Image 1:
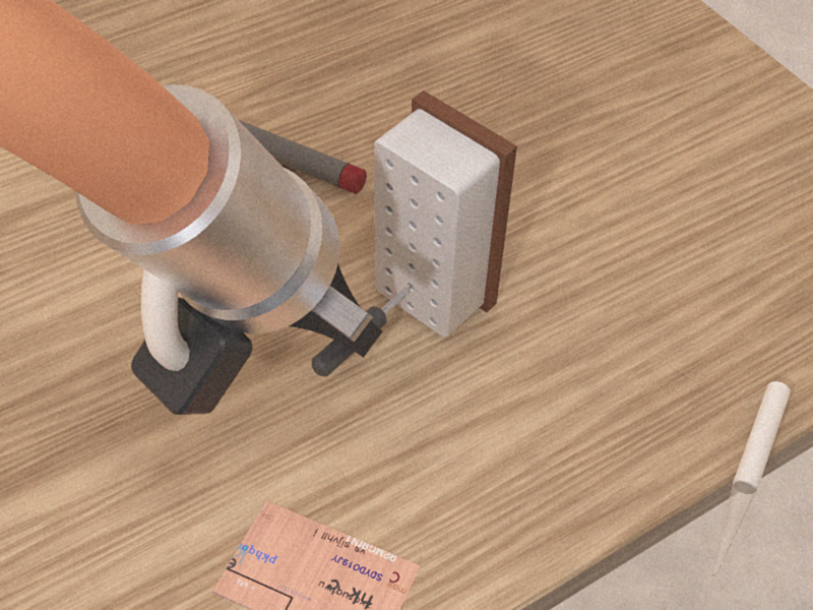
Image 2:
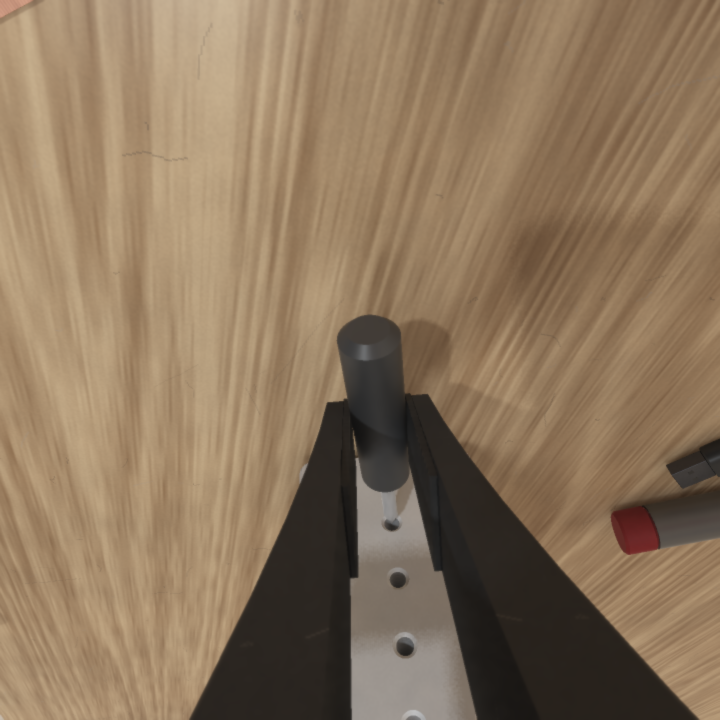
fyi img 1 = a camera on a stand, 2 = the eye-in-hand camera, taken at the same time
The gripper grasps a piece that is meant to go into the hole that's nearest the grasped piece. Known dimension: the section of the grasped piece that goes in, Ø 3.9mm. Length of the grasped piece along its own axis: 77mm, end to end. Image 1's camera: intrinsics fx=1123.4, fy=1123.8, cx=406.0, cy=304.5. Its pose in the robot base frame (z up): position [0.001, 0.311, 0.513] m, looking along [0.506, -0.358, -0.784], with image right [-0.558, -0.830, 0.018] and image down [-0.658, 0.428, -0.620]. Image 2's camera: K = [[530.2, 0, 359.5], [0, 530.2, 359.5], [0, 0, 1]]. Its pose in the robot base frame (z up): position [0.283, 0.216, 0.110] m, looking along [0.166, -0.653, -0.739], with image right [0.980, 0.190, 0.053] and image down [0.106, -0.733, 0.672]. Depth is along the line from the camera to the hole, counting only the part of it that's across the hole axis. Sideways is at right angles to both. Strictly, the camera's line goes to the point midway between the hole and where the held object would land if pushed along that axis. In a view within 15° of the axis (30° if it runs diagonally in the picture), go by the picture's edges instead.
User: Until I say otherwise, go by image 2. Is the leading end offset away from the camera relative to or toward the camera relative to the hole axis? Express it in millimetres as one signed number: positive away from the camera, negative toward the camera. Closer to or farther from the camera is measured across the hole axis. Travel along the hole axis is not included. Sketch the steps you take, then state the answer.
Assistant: Image 2: leading end at (391,522), hole at (391,522)
Image 1: leading end at (410,287), hole at (410,287)
Let g be the gap along the axis, d the offset away from image 2's camera, and s the offset to the right in image 2
s ≈ 0.0 mm
In image 2 it looks -0.1 mm out along the axis: 0.51 g + 0.86 d = -0.1
In image 1 it looks 0.0 mm out along the axis: 0.87 g + 0.44 d + 0.2 s = 0.0
Solving: g = 0.1 mm, d = -0.2 mm
Final answer: -0.2
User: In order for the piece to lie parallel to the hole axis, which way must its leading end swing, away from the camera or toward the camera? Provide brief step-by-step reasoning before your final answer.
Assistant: Leading end at (391,522)
50 mm back along its center line: (378,417)
If it were straight, that would be at (386,407)
The difference has a component of 10.0 px toward the camera
At about 3.3 px/mm, that's 10.0 / 3.3 = 3.0 mm
Its tail end leans asin(3.0 / 50) = 3° that way, so its leading end points away from the camera
Final answer: toward
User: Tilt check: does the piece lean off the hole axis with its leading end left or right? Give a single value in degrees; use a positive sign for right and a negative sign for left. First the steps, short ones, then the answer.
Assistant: Leading end at (391,522)
50 mm back along its center line: (378,417)
If it were straight, that would be at (386,407)
The difference has a component of 7.7 px left
At about 4.41 px/mm, that's 7.7 / 4.41 = 1.7 mm
Its tail end leans asin(1.7 / 50) = 2° that way, so its leading end points right
Final answer: 2
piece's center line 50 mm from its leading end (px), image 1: (351,339)
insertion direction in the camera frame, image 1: [0.66, -0.58, 0.48]
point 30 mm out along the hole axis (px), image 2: (388,460)
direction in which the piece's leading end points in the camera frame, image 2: [0.10, 0.69, 0.72]
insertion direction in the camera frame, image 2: [0.07, 0.74, 0.67]
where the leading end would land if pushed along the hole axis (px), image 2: (391,523)
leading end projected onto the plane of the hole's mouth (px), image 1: (410,286)
